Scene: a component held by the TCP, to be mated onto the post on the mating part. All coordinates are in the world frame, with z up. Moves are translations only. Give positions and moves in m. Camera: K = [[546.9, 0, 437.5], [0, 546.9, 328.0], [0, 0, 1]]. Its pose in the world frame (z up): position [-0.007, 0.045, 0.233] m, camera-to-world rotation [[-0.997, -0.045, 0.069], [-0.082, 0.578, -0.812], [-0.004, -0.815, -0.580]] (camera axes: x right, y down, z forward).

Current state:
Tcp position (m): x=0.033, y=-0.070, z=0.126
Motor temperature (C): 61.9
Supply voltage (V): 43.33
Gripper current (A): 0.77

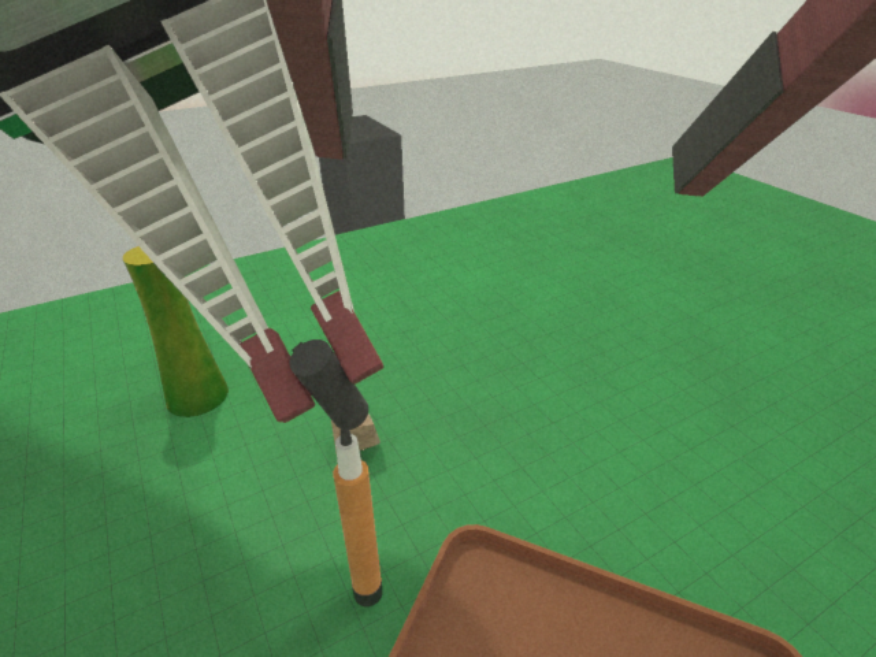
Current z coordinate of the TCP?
0.126
